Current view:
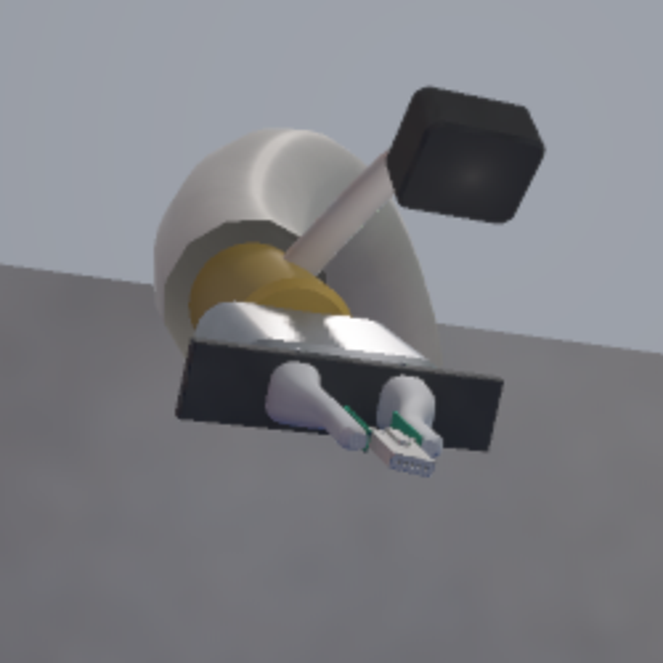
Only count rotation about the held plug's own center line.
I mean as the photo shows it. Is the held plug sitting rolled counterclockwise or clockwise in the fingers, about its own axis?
clockwise
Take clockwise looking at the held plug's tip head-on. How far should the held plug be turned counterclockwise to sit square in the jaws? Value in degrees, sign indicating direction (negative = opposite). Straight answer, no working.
7
